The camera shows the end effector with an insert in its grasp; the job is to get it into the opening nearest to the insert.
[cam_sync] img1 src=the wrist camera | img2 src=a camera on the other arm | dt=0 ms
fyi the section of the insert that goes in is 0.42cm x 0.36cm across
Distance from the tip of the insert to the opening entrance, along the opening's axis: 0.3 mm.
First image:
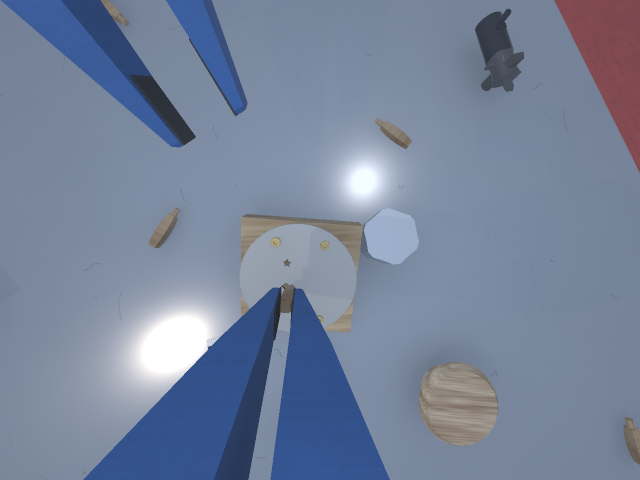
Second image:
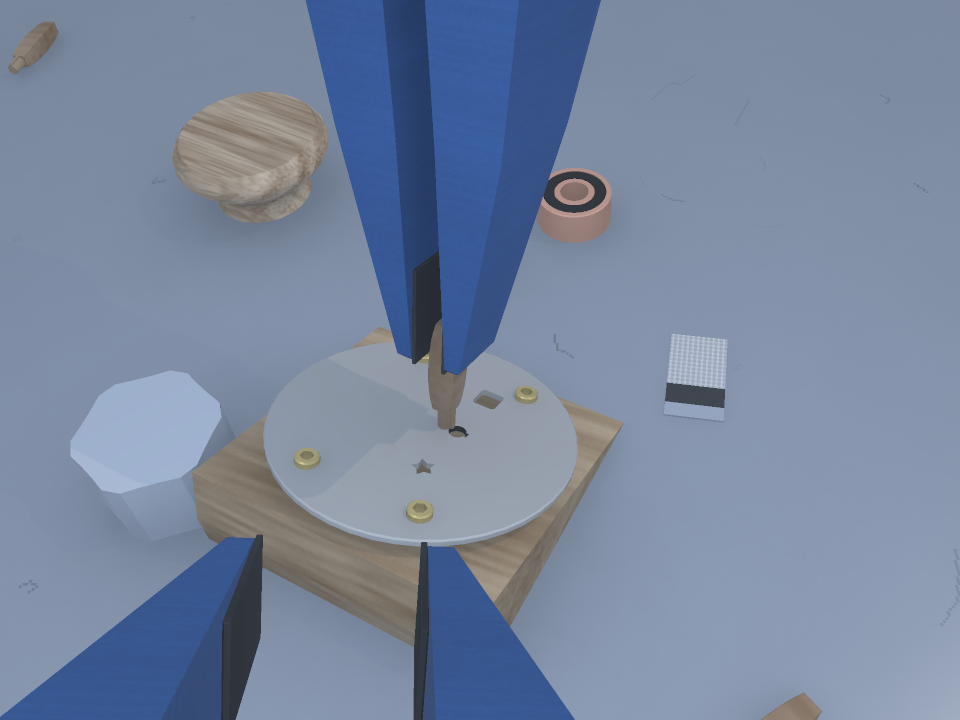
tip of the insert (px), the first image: x=291, y=287
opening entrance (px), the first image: x=286, y=286
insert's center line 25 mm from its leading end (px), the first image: x=286, y=305
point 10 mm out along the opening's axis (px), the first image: x=283, y=293
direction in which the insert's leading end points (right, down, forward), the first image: [-0.01, -0.19, 0.98]
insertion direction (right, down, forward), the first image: [-0.01, -0.25, 0.97]
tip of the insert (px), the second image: x=445, y=424
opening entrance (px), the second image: x=457, y=431
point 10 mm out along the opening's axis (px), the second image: x=460, y=396
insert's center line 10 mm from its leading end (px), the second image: x=446, y=391
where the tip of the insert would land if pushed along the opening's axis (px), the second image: x=444, y=425
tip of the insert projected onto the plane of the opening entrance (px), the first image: x=291, y=286
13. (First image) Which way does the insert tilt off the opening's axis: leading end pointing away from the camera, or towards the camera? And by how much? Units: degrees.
away, 4°
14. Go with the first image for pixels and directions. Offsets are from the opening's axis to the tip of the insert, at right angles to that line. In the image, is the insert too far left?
No
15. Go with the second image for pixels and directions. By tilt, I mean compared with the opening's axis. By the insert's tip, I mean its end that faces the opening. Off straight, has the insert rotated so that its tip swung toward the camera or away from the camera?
Away from the camera
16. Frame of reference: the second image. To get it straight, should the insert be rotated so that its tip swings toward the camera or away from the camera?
Toward the camera
